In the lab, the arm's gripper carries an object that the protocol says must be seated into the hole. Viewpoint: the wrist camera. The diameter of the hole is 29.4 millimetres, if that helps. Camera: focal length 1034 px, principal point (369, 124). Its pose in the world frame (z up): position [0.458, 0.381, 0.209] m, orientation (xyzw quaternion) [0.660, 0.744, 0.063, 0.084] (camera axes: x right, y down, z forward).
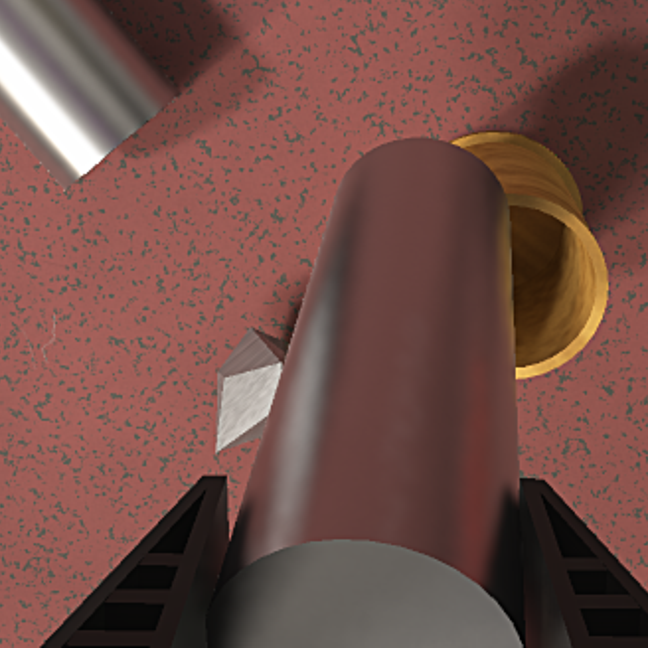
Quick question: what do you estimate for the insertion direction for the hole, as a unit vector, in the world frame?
[0.00, 0.00, -1.00]

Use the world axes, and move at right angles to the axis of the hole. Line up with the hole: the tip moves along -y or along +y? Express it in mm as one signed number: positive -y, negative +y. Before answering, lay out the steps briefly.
Move right ≈ 12.9 mm, along [-0.27, 0.96, 0.00]
Move farther from the camera ≈ 15.8 mm, along [0.96, 0.27, 0.00]
y: 12.9 × 0.96 + 15.8 × 0.27 = 16.7 mm
Answer: -16.7

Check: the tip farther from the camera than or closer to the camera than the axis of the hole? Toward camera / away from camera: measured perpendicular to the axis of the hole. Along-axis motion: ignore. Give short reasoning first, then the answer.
Tip at (420, 218), hole at (509, 288)
Gap along the axis ≈ 4.6 mm
Pushed straight in, it lands at (420, 210)
Its miss has a component of 89.0 px closer to the camera
Scale that way ≈ 5.63 px/mm
Offset = 89.0 / 5.63 = 15.8 mm
Answer: Closer

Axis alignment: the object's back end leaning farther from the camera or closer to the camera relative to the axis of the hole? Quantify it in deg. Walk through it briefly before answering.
If it were straight, the object would be seen about 17° from end-on
It's seen about 28° from end-on
Its back end leans 28 - 17 = 11° farther from the camera, so its tip points closer to the camera
Answer: 11° farther

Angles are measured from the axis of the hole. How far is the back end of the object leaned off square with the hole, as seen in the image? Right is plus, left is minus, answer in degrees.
-5°

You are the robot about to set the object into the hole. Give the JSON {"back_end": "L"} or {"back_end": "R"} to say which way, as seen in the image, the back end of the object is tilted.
{"back_end": "L"}

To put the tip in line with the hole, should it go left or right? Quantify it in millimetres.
12.9 mm right

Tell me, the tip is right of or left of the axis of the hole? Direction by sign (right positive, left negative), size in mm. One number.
-12.9

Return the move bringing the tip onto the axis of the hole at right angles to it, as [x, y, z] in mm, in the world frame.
[11.7, 16.7, 0.0]
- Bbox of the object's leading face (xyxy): [333, 137, 509, 294]
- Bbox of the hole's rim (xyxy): [423, 205, 595, 368]
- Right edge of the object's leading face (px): (509, 210)
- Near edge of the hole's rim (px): (497, 206)
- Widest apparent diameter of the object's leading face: 177 px
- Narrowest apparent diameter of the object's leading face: 155 px
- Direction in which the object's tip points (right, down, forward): [0.11, -0.39, 0.92]
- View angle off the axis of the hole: 21°
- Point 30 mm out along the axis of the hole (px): (528, 364)
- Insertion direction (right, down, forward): [0.04, -0.20, 0.98]
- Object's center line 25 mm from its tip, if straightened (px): (421, 270)
